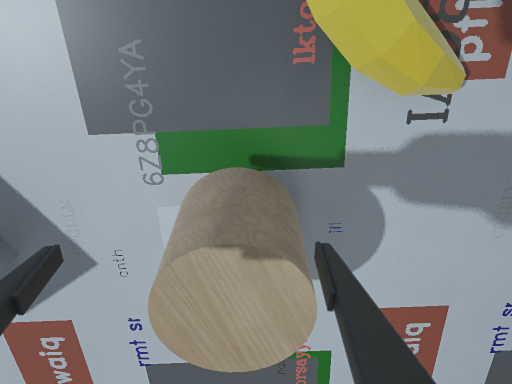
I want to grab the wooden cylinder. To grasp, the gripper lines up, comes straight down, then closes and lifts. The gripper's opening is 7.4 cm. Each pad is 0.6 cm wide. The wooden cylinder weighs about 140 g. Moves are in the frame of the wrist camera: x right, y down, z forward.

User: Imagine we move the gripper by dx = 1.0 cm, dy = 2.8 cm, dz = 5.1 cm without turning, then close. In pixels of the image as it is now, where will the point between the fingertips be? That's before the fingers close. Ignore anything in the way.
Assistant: (233, 297)

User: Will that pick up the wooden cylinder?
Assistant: Yes.

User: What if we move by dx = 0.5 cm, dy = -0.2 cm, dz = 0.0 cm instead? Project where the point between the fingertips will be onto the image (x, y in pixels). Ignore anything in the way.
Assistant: (206, 244)

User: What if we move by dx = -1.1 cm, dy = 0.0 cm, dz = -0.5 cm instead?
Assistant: (146, 253)

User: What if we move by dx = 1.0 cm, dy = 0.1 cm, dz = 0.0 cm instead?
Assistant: (222, 255)

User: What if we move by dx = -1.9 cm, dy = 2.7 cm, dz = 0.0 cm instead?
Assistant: (122, 343)
